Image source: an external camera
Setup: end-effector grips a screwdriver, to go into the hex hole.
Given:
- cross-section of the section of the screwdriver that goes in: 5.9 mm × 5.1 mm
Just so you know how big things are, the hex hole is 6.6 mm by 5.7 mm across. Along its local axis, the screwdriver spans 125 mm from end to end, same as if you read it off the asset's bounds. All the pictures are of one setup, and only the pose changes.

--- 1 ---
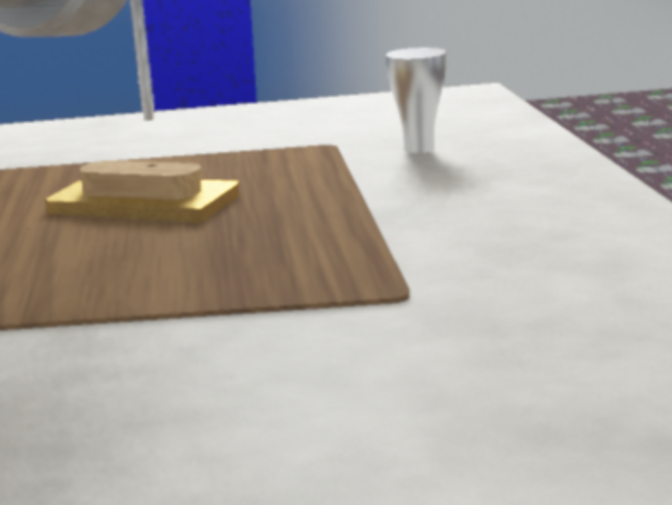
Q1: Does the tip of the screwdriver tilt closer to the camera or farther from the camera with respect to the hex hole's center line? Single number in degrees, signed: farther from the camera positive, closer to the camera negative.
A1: 2
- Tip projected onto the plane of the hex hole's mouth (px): [153, 164]

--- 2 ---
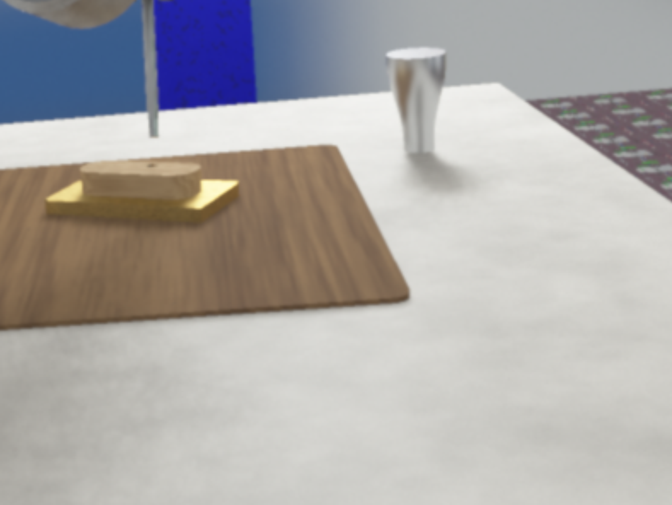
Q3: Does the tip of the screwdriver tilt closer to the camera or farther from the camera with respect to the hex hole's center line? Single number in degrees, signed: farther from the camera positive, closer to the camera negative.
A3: -17
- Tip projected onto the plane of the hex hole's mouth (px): [156, 165]

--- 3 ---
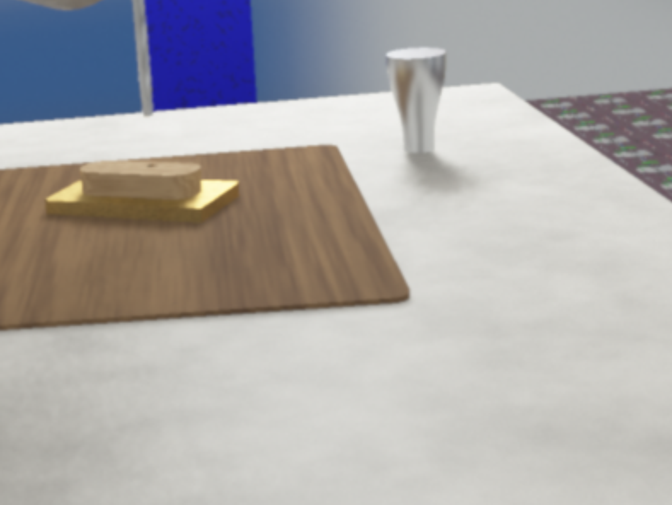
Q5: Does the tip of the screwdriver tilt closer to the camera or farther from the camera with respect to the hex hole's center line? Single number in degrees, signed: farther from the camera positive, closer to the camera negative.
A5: 0
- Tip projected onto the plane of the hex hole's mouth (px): [152, 165]

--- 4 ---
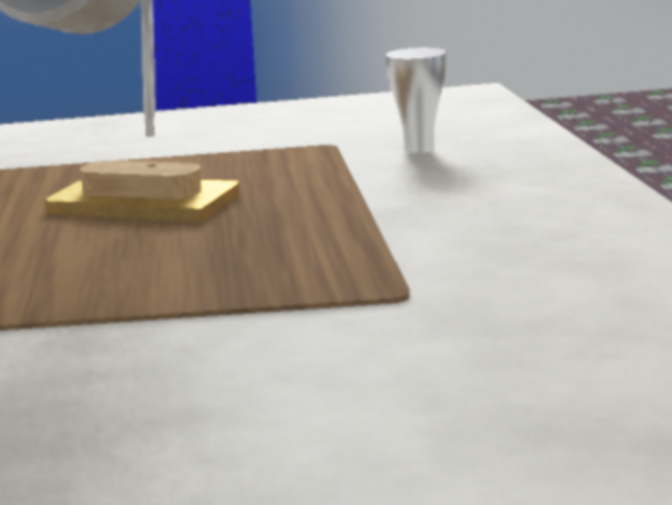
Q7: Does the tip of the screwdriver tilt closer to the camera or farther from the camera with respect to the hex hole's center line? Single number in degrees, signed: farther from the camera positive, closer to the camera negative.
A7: 2
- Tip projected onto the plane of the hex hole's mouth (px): [152, 165]
